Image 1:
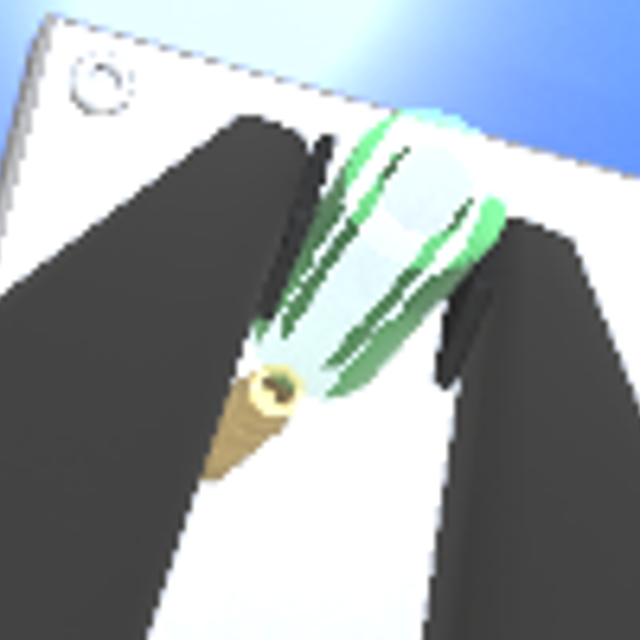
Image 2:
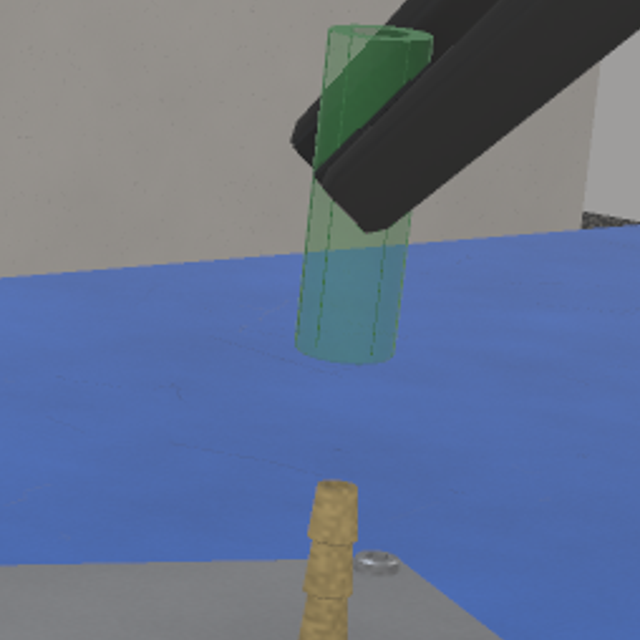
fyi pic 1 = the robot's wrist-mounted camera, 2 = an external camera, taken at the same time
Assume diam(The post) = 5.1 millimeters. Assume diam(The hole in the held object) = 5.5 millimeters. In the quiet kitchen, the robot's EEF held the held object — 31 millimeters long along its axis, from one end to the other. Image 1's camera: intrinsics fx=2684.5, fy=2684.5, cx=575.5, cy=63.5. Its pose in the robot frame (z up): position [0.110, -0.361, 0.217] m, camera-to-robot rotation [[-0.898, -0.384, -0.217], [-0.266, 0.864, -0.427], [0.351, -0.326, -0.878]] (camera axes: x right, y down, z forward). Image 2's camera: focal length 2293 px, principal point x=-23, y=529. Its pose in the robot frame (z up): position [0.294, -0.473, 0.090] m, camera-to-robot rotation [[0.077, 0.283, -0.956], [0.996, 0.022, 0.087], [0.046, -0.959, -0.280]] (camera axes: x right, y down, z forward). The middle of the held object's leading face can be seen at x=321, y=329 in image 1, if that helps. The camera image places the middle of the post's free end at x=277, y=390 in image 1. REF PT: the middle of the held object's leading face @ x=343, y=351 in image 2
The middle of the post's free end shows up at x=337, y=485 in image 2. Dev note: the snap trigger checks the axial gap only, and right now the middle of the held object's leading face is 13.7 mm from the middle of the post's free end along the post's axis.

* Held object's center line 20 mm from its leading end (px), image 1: x=386, y=243
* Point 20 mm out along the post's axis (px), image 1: x=355, y=322
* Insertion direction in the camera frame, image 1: [-0.35, 0.33, 0.88]
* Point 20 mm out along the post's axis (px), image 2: x=356, y=285
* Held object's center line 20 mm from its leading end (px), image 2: x=367, y=146
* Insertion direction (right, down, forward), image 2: [-0.05, 0.96, 0.28]
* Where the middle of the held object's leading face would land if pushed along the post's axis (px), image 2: x=331, y=487
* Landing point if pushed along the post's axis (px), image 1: x=270, y=375

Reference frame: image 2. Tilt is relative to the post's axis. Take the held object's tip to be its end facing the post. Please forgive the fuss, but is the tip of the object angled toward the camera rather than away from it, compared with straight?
No

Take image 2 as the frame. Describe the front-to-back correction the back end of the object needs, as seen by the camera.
Leaning away from the camera

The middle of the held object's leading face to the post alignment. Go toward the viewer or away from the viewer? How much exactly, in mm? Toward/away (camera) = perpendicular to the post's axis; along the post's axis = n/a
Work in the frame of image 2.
1.0 mm away

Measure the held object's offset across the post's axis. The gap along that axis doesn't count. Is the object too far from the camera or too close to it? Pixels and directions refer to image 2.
Too close to the camera, by 1.0 mm.

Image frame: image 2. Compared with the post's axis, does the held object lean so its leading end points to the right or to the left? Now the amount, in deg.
1° left
